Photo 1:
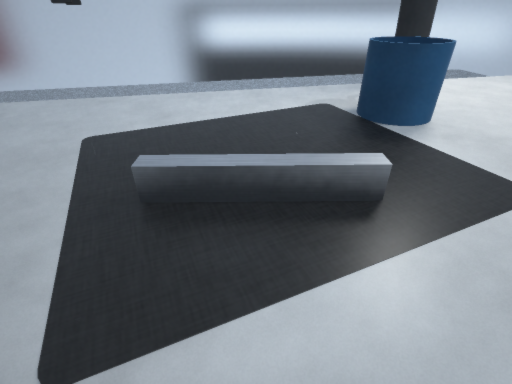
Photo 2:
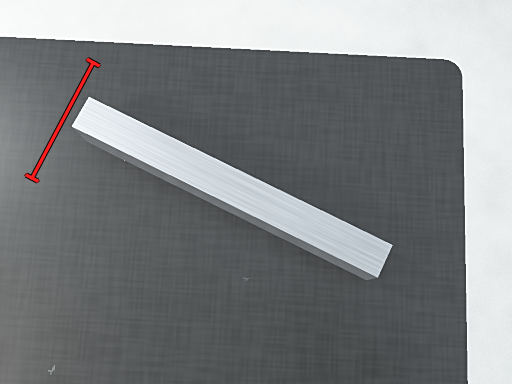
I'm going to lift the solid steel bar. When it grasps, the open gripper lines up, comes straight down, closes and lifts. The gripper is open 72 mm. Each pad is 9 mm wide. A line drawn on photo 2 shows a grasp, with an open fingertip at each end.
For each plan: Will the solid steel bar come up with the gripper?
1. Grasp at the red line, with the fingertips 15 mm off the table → No.
